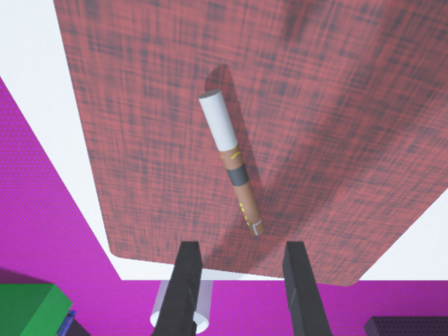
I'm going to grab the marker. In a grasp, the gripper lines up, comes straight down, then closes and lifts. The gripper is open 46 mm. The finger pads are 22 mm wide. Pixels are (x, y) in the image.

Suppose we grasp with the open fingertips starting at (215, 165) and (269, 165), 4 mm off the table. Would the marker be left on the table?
No
